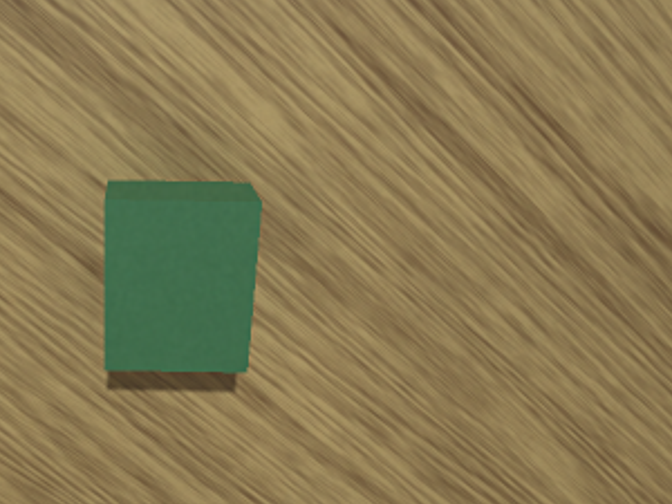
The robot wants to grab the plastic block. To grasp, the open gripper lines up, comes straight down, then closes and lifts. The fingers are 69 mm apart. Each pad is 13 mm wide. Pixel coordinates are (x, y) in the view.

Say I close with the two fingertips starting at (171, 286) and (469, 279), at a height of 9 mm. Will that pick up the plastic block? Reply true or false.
false
